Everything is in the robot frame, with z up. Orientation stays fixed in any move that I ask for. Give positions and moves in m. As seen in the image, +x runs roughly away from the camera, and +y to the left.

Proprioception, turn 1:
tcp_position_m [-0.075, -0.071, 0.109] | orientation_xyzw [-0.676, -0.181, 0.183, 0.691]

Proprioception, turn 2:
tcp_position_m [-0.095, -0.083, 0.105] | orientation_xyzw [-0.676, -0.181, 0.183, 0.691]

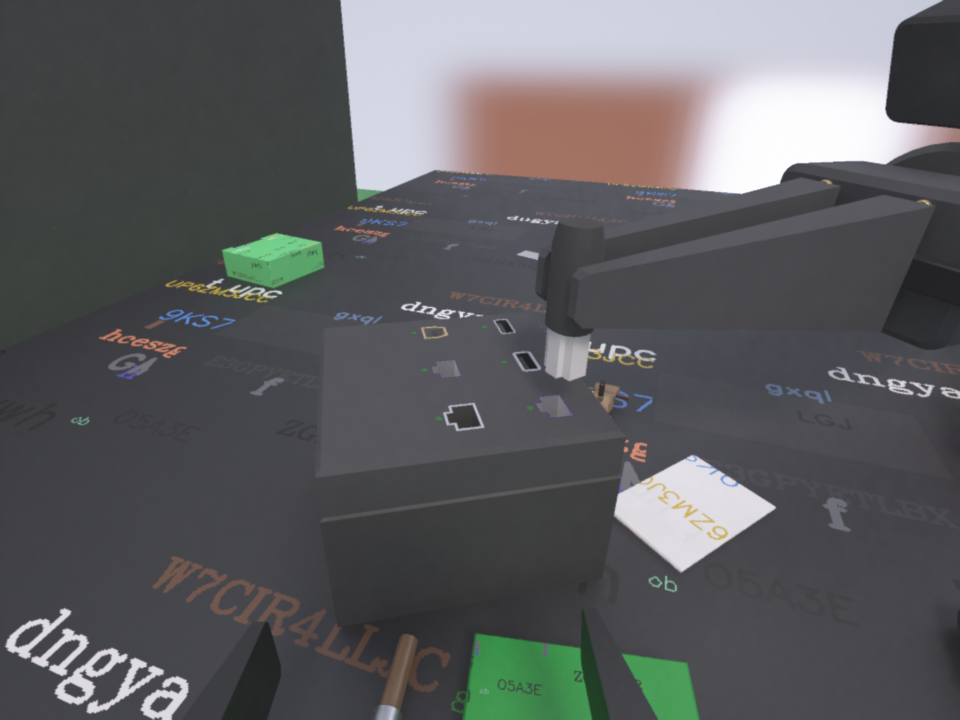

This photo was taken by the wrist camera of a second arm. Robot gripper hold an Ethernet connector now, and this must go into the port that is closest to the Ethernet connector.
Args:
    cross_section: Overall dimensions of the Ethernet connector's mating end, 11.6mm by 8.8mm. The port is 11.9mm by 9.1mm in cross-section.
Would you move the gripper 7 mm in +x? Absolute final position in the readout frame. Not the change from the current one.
[-0.088, -0.083, 0.105]
